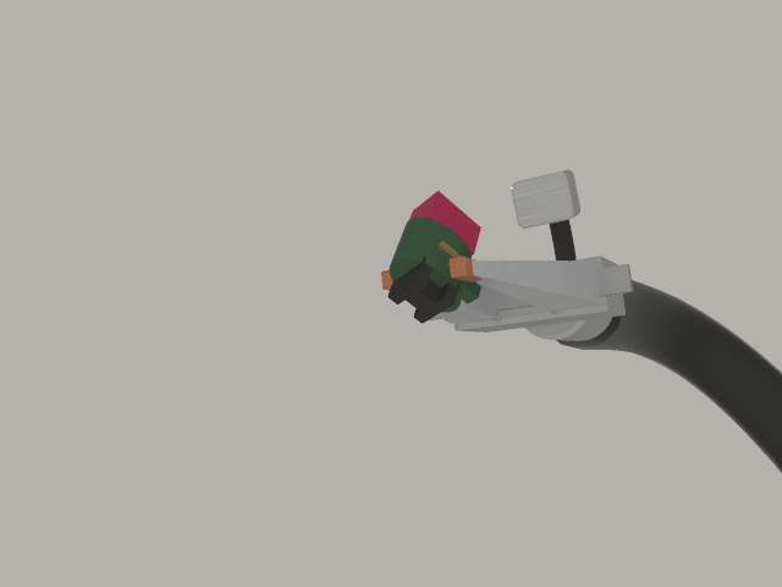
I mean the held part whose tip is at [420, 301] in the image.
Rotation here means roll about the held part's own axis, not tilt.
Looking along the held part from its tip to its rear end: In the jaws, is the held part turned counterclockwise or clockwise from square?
Counterclockwise
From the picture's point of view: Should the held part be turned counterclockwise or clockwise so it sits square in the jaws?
Clockwise
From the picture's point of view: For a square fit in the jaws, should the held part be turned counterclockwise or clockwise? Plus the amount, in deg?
Clockwise, 24°
